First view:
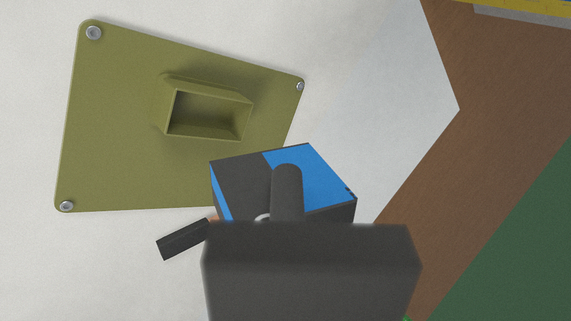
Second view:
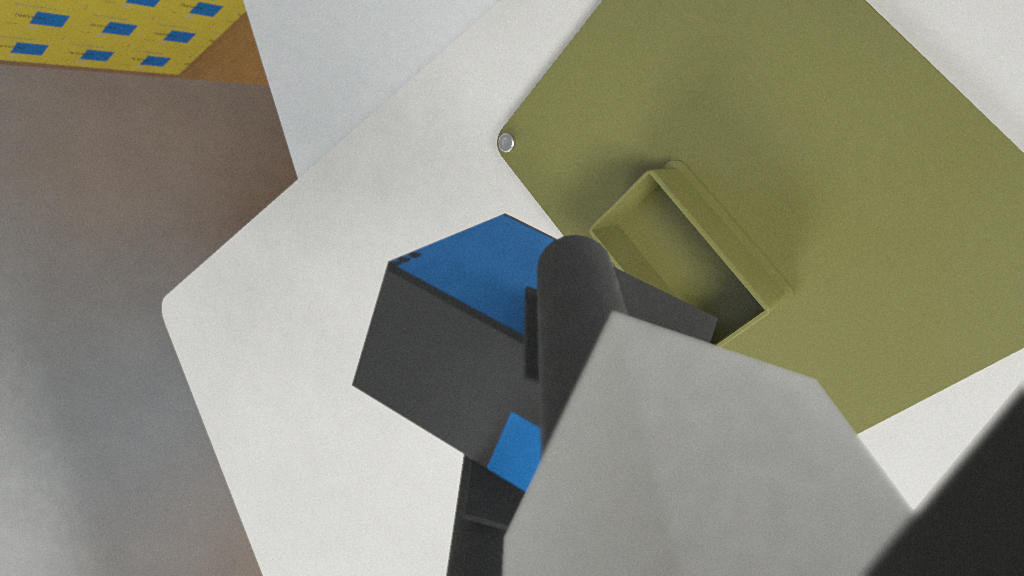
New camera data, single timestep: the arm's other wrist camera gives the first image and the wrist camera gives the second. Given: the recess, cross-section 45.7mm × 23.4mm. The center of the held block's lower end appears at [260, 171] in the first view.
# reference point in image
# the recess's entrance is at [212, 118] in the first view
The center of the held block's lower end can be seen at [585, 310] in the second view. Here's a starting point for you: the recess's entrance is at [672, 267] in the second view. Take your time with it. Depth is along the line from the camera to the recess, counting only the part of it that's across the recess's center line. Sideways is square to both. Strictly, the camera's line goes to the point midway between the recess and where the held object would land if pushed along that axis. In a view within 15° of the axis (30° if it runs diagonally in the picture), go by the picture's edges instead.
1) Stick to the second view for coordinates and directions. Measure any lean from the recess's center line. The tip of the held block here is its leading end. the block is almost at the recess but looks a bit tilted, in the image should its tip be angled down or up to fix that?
its tip should be angled down.
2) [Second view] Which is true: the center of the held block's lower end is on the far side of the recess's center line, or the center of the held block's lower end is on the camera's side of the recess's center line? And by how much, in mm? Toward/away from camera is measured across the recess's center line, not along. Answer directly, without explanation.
camera's side, 3.6 mm
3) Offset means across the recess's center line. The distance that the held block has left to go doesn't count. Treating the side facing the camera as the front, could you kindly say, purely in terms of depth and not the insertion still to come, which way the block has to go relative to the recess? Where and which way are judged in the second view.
Toward the back
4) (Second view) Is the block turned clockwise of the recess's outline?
No.
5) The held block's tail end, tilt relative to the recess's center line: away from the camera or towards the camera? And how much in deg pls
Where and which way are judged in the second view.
towards, 8.8 degrees
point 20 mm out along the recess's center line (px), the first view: [229, 132]
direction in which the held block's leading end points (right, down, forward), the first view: [-0.38, -0.53, 0.76]
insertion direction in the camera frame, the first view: [-0.57, -0.45, 0.68]
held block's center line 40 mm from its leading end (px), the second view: [503, 398]
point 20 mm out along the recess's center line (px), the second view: [641, 280]
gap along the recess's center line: 55.0 mm
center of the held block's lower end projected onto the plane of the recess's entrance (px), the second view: [685, 265]
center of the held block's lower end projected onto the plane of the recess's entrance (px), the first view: [207, 123]
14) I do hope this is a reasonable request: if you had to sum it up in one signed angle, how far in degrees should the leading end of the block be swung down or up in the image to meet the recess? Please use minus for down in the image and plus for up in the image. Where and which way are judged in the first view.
-10.7°
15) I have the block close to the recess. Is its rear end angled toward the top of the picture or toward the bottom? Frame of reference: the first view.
Bottom
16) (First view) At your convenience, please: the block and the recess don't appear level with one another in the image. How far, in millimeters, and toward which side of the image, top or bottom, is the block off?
Toward the bottom, 3.8 mm
